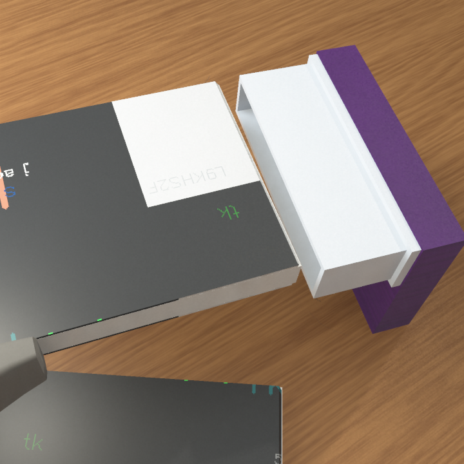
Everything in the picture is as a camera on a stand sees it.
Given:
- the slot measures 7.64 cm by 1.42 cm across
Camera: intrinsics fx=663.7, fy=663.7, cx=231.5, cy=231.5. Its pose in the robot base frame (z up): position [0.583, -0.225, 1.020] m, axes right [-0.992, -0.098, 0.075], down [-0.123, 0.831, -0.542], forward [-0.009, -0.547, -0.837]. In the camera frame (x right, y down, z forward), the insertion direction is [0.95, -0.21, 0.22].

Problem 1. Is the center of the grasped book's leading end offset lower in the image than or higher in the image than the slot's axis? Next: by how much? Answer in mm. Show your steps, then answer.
Leading end at (254, 176), slot at (274, 180)
Gap along the axis ≈ 7.2 mm
Pushed straight in, it lands at (275, 171)
Its miss has a component of 8.1 px toward the top of the picture
Scale that way ≈ 3.09 px/mm
Offset = 8.1 / 3.09 = 2.6 mm
Answer: 2.6 mm higher
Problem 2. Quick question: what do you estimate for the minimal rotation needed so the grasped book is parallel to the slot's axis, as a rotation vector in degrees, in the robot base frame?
[0, 0, -2]
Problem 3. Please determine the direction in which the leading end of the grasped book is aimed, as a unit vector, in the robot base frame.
[-0.91, -0.43, 0.00]
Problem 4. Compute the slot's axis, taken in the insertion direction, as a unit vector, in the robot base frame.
[-0.92, -0.39, 0.00]
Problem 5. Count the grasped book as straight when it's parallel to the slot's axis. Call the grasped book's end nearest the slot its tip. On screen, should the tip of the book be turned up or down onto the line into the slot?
down
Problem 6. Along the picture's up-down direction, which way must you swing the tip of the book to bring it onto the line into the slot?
Downward
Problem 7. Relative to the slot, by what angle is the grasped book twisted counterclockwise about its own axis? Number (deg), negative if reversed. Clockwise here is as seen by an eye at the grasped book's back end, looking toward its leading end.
-1
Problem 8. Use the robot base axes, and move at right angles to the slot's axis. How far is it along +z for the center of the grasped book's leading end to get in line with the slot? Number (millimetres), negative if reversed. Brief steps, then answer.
Move toward the bottom of the picture ≈ 2.6 mm, along [-0.32, 0.75, -0.57]
Move to the far side ≈ 2.8 mm, along [0.22, -0.53, -0.82]
z: 2.6 × -0.57 + 2.8 × -0.82 = -3.8 mm
Answer: -3.8
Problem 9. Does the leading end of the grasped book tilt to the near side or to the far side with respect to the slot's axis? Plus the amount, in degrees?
1° to the far side
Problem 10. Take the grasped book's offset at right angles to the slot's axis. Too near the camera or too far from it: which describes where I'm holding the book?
Too near the camera.
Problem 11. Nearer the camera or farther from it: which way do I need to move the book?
Farther from it.
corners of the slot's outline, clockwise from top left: (240, 82), (321, 267), (312, 290), (237, 111)
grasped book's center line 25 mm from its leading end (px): (179, 194)
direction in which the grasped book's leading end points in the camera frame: [0.94, -0.24, 0.24]
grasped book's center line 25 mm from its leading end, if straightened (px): (178, 191)
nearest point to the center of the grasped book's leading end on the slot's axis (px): (253, 184)
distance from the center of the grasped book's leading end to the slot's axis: 3.9 mm
